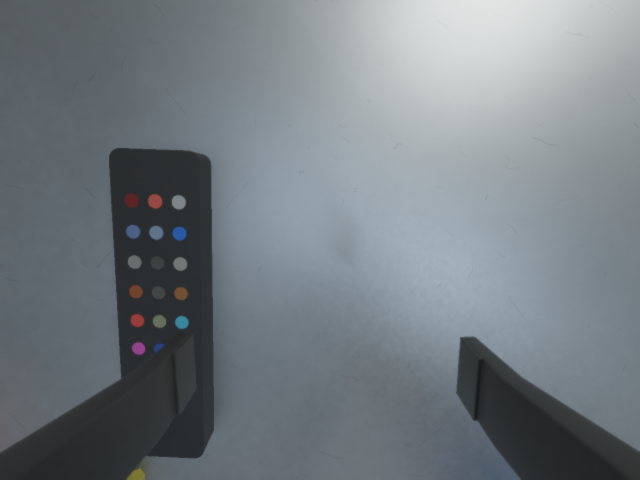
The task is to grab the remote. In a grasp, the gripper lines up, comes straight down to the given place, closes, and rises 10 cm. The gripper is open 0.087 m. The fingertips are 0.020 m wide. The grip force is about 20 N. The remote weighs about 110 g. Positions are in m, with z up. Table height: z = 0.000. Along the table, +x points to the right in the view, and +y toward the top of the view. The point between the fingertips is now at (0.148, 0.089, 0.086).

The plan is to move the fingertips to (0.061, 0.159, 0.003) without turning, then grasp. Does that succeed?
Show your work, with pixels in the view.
Open fingertips: (85, 162) and (245, 162)
Their height above the table: 0.003 m
Way in: clear.
The fingers overlap it by 0.015 m from their tips.
Width at the pads: 0.045 m
Once gripped, the pads press on it head-on.
Weight: about 110 g
Center of mass: (167, 308), 0.081 m horizontally from the middle of where it's gripped
The pads can hold that.
Answer: Yes.

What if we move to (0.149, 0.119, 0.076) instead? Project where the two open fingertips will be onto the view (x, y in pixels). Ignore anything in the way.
(204, 265) and (454, 268)

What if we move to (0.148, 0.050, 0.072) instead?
(214, 435) and (437, 439)

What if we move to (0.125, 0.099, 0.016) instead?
(199, 275) and (364, 277)

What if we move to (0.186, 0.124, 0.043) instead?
(312, 237) and (512, 238)

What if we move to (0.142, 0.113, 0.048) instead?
(210, 264) and (413, 266)

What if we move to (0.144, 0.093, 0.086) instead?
(182, 347) and (446, 351)

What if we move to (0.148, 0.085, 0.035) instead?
(235, 314) and (417, 316)
